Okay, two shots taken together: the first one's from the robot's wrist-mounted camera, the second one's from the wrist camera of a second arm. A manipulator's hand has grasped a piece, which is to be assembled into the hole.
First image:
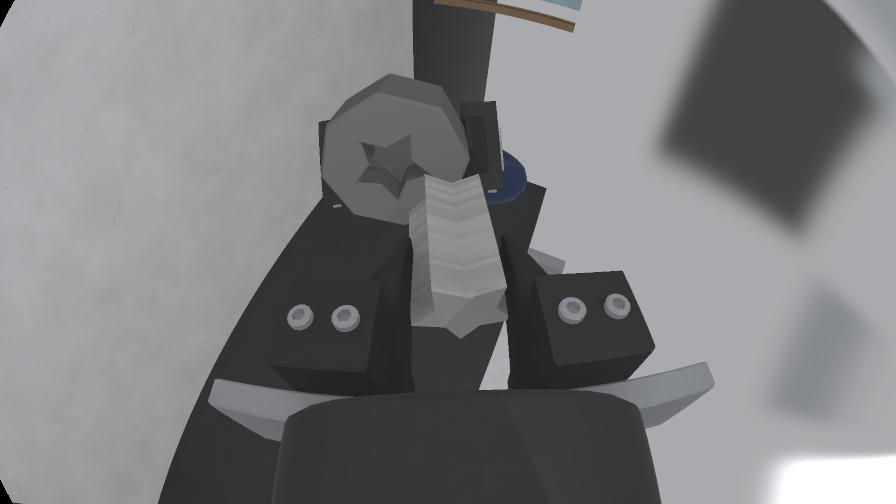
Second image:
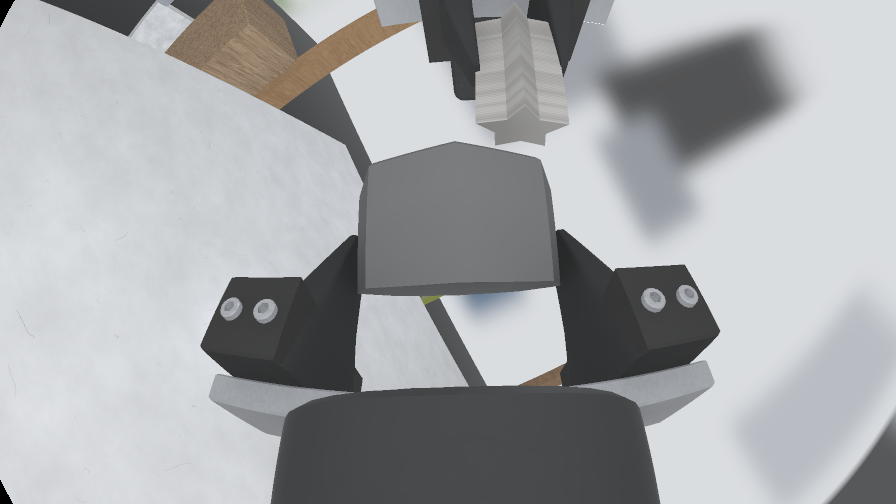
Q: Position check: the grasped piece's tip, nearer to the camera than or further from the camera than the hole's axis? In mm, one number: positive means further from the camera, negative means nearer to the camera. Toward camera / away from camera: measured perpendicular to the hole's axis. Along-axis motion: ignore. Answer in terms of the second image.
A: -3

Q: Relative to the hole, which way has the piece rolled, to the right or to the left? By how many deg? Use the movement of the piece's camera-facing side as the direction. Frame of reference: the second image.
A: 8 degrees left

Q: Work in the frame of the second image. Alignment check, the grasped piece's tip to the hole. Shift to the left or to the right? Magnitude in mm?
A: 21 mm left

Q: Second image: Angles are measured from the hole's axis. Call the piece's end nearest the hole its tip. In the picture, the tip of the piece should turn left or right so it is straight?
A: right

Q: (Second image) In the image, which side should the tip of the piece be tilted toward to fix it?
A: Right

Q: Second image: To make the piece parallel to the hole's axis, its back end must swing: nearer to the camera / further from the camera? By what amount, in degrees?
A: 5 degrees further

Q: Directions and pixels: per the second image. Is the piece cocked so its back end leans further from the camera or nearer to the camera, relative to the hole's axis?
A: Nearer
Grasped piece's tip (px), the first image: (449, 201)
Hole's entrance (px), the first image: (390, 169)
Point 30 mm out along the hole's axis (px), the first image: (377, 223)
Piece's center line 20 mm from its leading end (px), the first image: (456, 249)
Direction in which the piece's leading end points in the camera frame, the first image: [-0.10, -0.76, 0.64]
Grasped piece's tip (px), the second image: (522, 130)
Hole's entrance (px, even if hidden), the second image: (453, 187)
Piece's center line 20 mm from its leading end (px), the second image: (518, 75)
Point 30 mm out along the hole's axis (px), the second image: (450, 102)
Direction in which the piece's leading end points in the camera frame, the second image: [-0.02, 1.00, -0.08]
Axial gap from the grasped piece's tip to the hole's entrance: 15 mm
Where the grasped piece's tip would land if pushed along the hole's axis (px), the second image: (528, 178)
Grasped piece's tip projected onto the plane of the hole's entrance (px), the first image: (448, 176)
